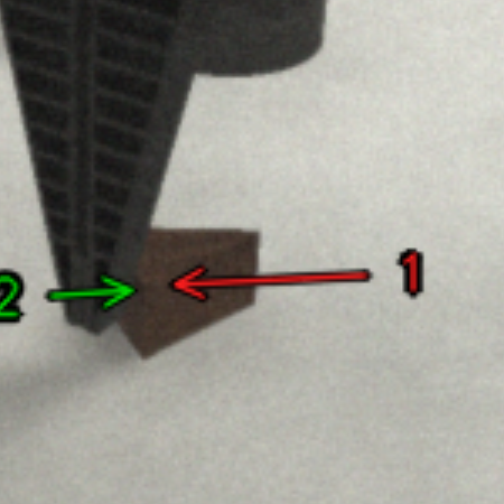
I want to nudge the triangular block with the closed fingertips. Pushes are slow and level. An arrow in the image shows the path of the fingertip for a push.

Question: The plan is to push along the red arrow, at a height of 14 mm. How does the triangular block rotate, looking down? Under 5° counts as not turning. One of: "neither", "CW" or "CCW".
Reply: CCW
